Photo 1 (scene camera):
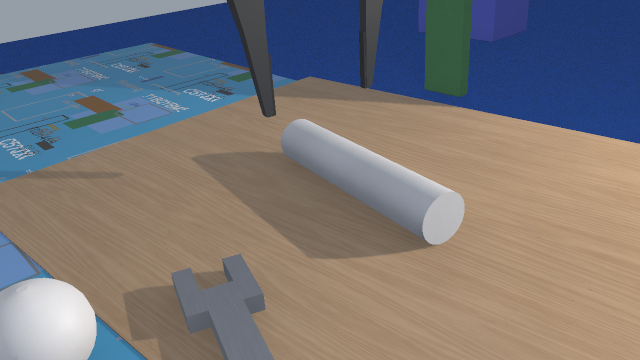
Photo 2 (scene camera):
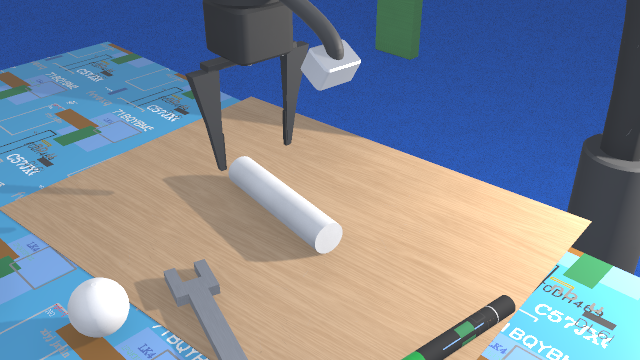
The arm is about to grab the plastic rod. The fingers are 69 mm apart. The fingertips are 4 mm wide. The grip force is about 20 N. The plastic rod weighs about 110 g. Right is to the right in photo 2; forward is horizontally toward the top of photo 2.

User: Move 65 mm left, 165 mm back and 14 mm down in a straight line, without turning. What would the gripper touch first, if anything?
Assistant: Nothing
